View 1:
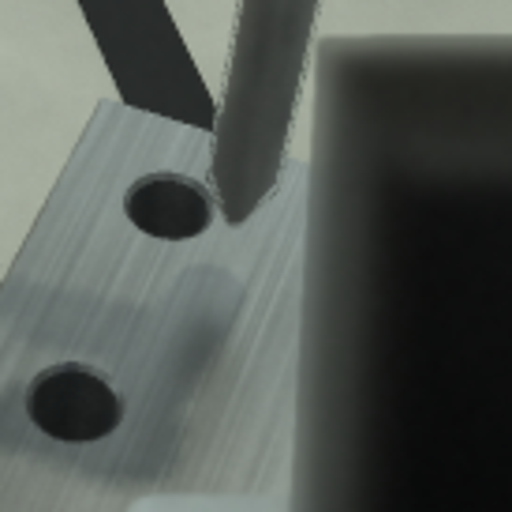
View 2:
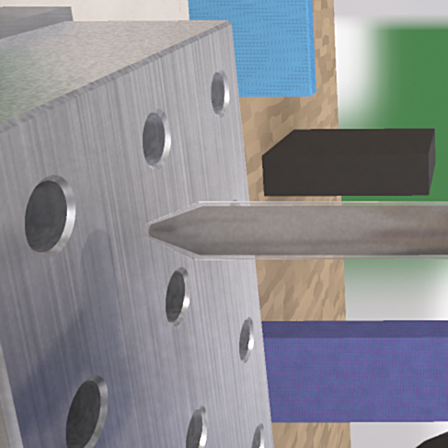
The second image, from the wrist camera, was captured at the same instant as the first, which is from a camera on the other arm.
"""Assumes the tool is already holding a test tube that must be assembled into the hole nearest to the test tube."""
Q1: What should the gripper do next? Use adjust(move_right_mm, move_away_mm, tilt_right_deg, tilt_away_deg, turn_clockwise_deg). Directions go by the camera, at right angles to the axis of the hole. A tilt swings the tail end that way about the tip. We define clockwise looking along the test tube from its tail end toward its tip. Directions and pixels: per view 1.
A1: adjust(-9.0, 9.6, 0, 0, 0)
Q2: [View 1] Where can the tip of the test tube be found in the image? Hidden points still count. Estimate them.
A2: [233, 222]
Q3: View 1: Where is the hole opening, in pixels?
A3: [169, 205]
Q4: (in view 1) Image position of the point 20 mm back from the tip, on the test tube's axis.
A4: [256, 115]
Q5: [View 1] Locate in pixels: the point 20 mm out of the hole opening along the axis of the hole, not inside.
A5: [187, 102]
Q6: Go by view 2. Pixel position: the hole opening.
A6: [51, 216]
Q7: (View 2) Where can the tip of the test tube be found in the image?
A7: [146, 230]
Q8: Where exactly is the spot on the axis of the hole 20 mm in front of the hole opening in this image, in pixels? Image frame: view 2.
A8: [177, 215]
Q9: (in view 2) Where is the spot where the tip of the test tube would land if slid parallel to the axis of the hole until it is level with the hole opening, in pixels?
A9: [94, 230]
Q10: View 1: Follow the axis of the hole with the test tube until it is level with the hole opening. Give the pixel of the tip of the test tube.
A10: [224, 267]
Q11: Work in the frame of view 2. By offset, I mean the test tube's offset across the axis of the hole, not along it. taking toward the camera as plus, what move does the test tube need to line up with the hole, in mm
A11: +12.9 mm
